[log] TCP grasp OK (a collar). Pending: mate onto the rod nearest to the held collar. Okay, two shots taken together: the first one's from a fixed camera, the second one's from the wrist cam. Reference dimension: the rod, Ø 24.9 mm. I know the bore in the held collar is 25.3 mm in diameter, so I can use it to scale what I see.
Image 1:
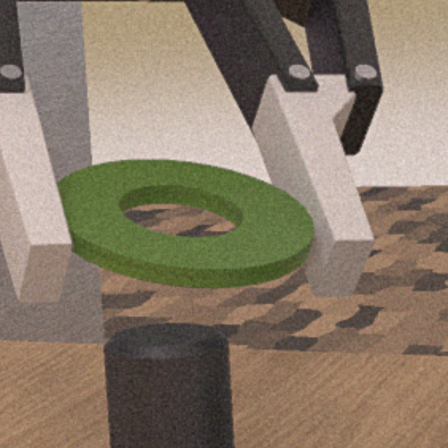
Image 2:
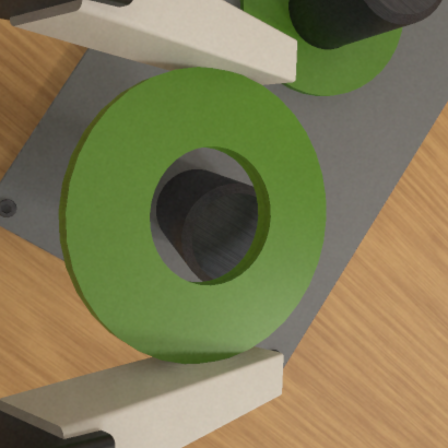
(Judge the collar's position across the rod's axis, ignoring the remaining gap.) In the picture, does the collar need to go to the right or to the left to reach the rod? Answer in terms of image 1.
It needs to go to the left.

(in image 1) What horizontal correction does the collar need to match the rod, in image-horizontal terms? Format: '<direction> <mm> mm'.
left 3.9 mm

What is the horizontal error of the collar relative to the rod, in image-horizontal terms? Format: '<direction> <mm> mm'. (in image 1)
right 3.9 mm

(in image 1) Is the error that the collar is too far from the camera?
Yes

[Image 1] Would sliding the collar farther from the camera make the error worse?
Yes

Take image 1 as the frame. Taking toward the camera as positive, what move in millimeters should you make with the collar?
13.9 mm

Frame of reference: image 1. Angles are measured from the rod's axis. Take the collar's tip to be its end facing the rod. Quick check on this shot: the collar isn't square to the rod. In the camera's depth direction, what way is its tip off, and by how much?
Away from the camera, 15°

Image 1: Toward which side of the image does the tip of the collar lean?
Left

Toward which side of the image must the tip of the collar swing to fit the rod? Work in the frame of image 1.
Right
